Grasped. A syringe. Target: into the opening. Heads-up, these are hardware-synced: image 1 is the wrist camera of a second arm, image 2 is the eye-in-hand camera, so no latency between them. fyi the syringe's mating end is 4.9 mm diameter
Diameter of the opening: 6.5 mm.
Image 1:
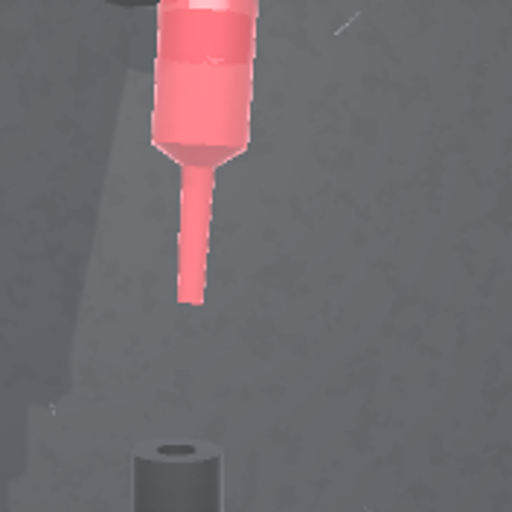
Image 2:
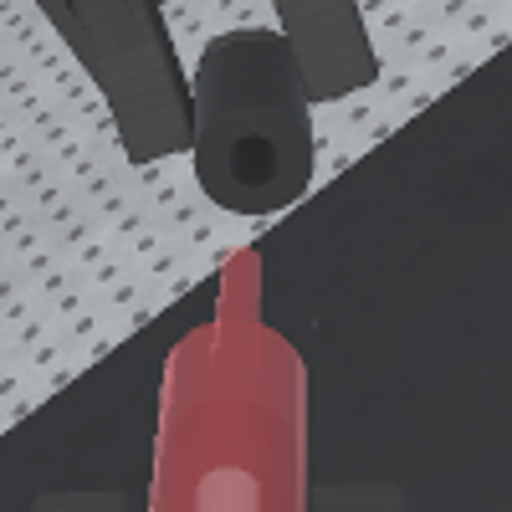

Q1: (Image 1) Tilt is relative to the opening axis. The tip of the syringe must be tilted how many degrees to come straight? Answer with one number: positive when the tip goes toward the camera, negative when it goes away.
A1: -2°
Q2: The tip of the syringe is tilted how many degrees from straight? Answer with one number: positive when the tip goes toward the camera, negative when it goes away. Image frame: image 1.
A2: +2°
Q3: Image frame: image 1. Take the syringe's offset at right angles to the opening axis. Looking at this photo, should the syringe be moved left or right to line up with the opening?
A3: It should be moved left.
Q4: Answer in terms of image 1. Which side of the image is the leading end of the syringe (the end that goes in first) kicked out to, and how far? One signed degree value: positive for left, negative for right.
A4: 3°
